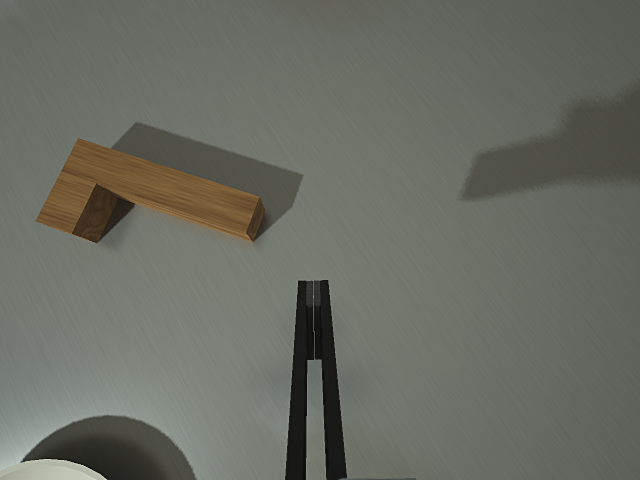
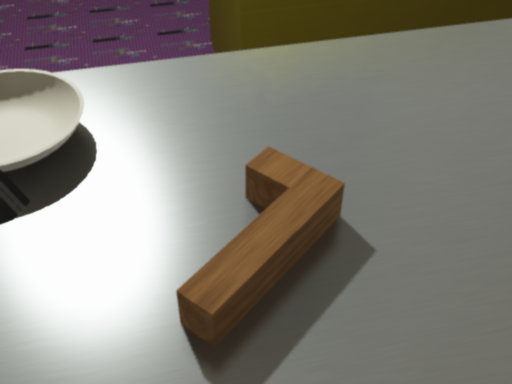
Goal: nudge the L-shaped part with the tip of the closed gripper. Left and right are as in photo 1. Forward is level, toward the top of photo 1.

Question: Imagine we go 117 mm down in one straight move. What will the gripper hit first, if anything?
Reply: The table
